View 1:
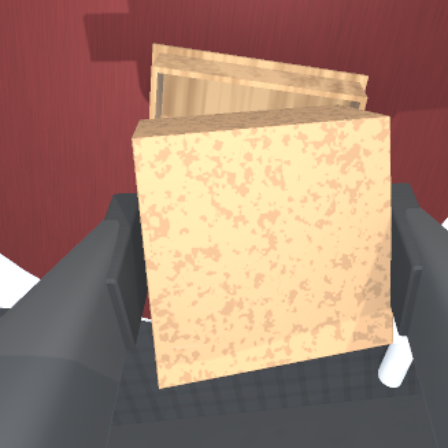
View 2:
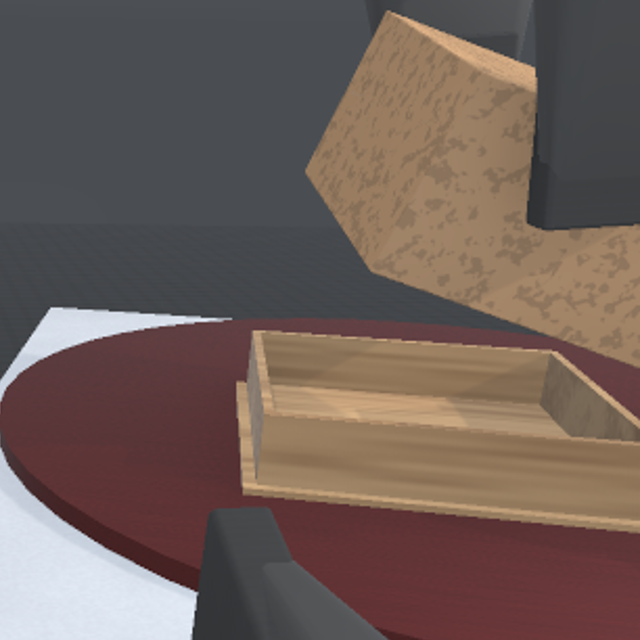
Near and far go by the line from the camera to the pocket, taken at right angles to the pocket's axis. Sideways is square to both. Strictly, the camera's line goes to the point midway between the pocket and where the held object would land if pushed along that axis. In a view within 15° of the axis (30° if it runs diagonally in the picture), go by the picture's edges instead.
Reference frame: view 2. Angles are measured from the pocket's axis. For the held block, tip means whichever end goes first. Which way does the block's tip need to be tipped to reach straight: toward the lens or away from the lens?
Toward the lens, by 4°.

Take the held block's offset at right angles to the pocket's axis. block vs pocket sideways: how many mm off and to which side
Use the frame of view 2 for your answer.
2.9 mm, right

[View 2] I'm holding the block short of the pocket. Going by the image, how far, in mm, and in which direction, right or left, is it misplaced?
2.9 mm, right

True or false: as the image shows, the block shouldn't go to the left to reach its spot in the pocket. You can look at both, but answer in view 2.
False

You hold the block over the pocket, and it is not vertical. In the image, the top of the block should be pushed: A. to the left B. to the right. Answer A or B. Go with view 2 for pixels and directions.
A
